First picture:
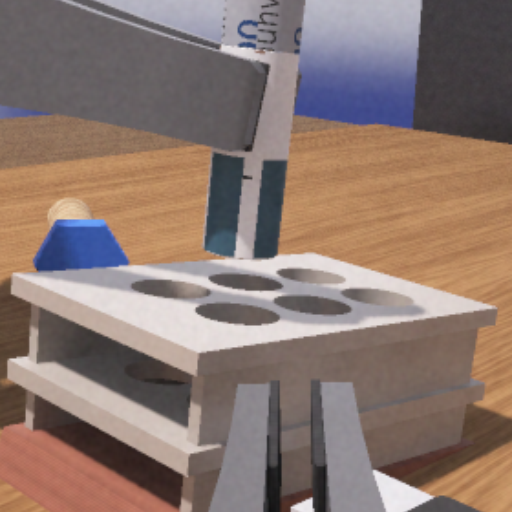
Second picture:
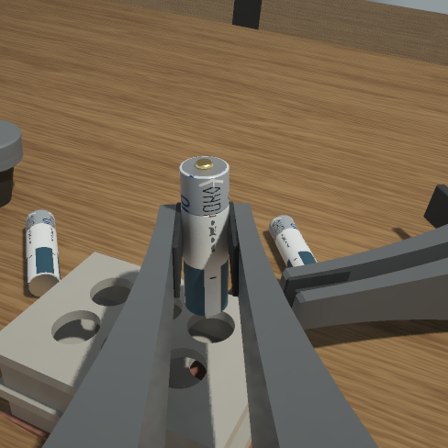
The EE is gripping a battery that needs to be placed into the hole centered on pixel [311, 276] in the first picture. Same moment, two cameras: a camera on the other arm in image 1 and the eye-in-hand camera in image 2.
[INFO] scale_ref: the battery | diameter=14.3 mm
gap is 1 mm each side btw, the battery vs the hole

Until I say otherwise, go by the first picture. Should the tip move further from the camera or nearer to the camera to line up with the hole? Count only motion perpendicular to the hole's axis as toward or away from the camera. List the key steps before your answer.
The first picture: tip at (239, 252), hole at (311, 276)
The second picture: tip at (206, 302), hole at (76, 326)
Let g be the gap along the axis, d the offset away from the first picture's camera, and s the offset to the right in the first picture
s ≈ -15.4 mm
In the first picture it looks 2.8 mm out along the axis: 0.98 g + 0.2 d + 0.01 s = 2.8
In the second picture it looks 41.5 mm across the axis (right is positive): -1.0 d + 0.01 s = 41.5
Solving: g = 11.5 mm, d = -41.7 mm
Answer: further
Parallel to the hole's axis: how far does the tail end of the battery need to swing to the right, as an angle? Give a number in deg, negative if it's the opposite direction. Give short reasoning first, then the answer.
Tip at (239, 252)
30 mm back along its center line: (256, 92)
If it were straight, that would be at (256, 92)
The difference has a component of 0.0 px to the right
At about 5.49 px/mm, that's 0.0 / 5.49 = 0.0 mm
Its tail end leans asin(0.0 / 30) = 0° that way
Answer: 0
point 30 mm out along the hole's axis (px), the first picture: (326, 146)
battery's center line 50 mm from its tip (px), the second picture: (204, 165)
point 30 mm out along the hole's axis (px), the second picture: (64, 254)
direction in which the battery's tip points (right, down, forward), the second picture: [0.00, 0.89, 0.45]
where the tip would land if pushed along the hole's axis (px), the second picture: (206, 328)
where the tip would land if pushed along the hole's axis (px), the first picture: (233, 311)
